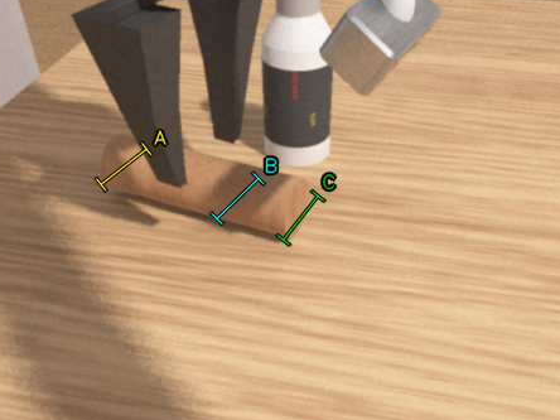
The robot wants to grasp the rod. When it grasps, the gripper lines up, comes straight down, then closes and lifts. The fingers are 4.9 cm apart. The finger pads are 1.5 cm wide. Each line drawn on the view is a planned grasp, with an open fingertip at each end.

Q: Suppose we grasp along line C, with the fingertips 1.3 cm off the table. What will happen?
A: It's held firmly, and lifts cleanly.
